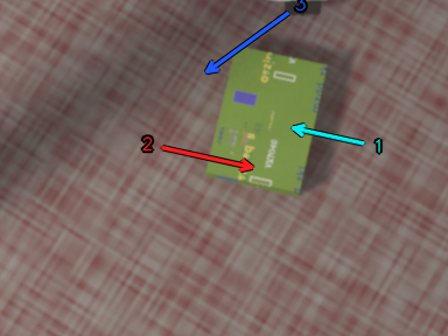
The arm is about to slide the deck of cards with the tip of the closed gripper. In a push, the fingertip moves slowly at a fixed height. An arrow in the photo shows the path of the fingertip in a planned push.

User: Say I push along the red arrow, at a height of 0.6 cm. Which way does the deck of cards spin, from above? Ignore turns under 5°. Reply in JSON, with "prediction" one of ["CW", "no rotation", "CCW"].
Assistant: {"prediction": "CCW"}
